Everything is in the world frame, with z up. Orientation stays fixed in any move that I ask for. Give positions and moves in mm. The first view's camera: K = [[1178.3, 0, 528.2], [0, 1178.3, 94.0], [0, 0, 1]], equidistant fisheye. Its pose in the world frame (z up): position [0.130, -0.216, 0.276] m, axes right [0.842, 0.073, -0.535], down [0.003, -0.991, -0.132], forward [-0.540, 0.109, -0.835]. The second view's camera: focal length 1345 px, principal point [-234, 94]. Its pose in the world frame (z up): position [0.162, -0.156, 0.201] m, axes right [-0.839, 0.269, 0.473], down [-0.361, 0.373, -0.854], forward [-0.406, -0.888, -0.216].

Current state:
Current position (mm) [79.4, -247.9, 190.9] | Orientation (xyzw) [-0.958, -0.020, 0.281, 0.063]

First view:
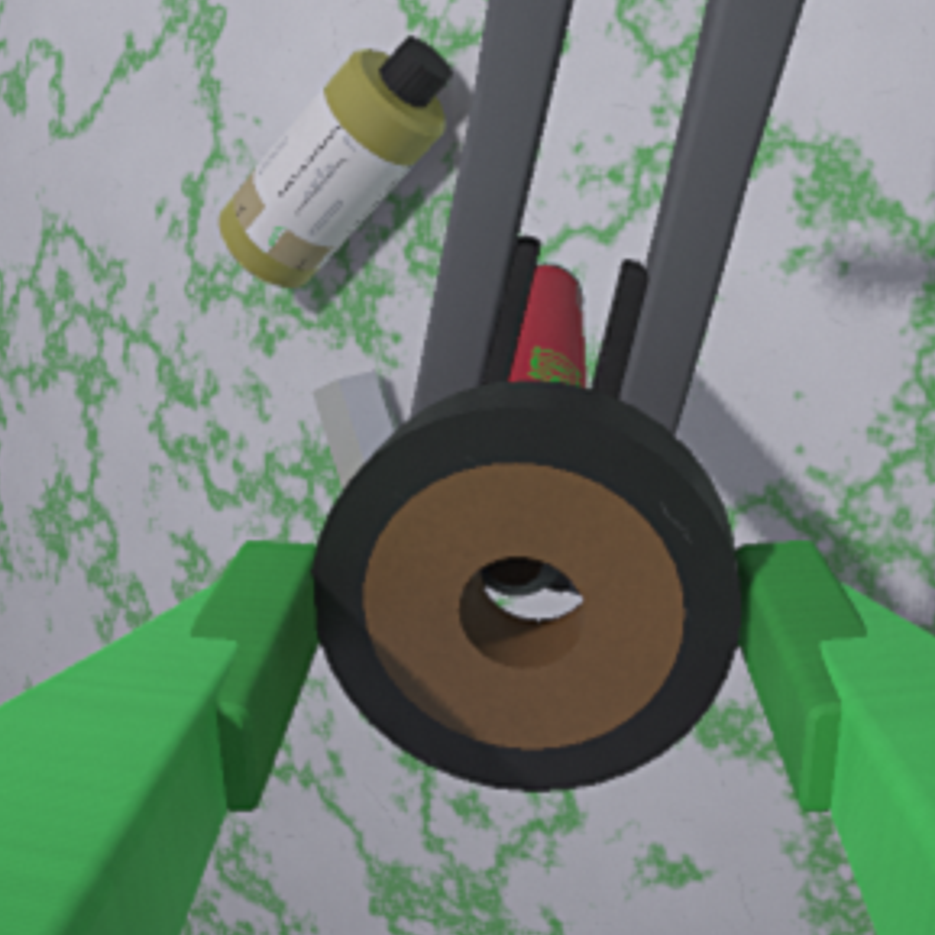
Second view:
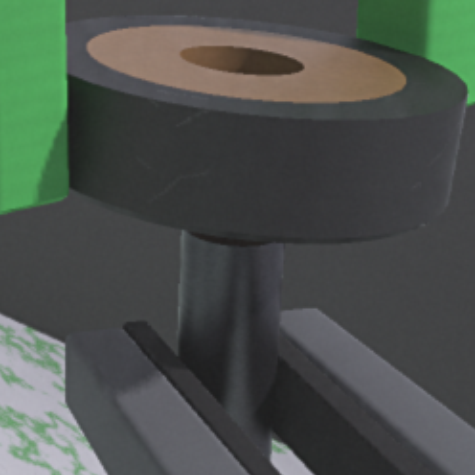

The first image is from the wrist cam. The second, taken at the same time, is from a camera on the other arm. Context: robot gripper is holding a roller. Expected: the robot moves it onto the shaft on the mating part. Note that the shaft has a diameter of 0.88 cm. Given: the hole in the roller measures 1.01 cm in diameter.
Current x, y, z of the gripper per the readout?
[79.4, -247.9, 190.9]

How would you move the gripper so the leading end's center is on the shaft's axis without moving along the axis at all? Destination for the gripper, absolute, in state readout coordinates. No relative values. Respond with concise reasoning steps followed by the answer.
Now at [79.4, -247.9, 190.9]
Move by [-1.8, -1.4, 0.9]
x: 79.4 - 1.8 = 77.6
y: -247.9 - 1.4 = -249.3
z: 190.9 + 0.9 = 191.8
Answer: [77.6, -249.3, 191.8]

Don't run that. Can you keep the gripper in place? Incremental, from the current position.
[0.0, 0.0, 0.0]
